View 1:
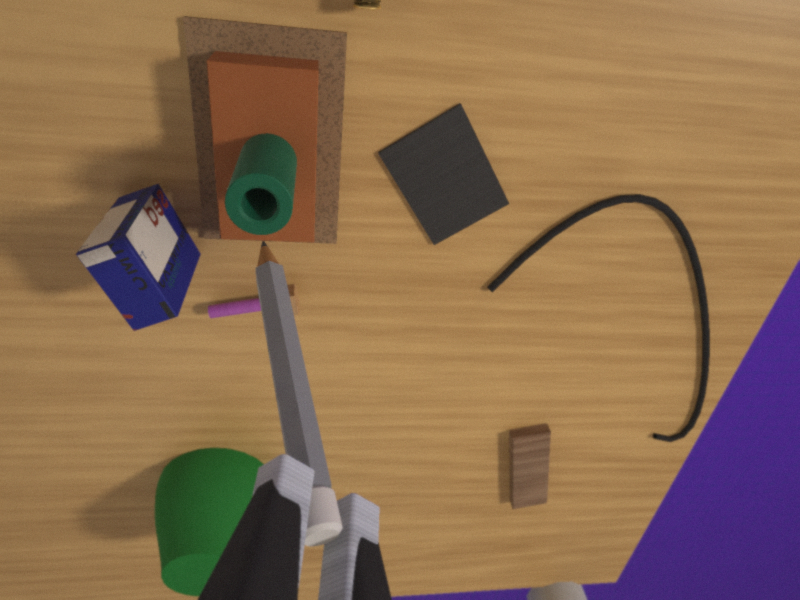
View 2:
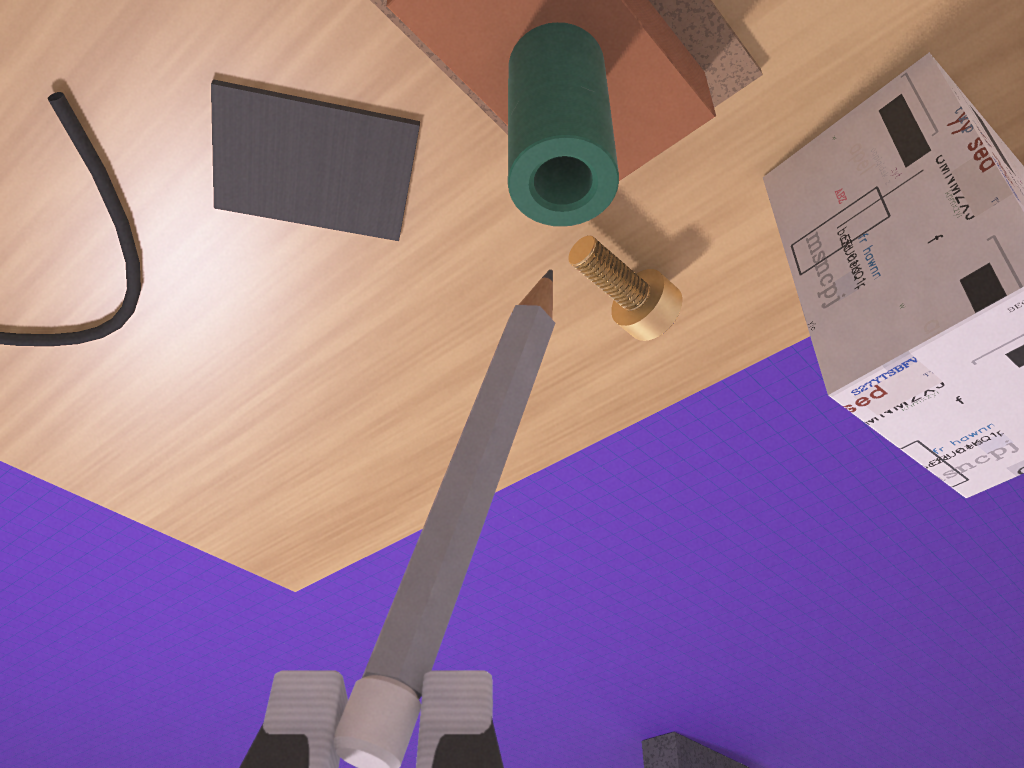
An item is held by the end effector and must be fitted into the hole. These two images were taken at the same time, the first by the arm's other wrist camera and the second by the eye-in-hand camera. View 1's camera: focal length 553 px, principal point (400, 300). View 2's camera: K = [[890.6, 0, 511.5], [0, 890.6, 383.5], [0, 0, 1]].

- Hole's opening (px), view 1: (259, 205)
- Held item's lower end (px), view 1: (263, 242)
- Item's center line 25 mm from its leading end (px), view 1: (273, 294)
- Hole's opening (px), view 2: (563, 184)
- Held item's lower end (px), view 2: (550, 271)
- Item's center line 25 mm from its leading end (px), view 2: (517, 358)
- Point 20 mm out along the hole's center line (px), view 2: (567, 244)
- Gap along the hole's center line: 26.3 mm
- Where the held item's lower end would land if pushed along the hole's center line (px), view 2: (547, 190)
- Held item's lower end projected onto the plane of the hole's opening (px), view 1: (269, 208)
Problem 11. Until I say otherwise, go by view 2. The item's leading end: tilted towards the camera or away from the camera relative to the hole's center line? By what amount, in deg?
2° away
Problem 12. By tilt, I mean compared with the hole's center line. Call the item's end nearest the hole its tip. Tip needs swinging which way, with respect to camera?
Toward the camera.
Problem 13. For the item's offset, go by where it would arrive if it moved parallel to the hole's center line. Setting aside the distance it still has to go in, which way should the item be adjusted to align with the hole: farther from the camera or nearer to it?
Nearer
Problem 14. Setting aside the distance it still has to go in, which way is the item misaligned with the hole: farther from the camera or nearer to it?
Farther
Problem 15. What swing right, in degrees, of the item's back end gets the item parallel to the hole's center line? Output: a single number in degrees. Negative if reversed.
16
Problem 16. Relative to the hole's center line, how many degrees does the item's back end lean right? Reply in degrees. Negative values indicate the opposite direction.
-16
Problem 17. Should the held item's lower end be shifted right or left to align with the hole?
Right
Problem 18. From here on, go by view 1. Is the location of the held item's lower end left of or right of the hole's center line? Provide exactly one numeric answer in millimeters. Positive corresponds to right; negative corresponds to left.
3.8
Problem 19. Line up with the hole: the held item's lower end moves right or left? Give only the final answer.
Left
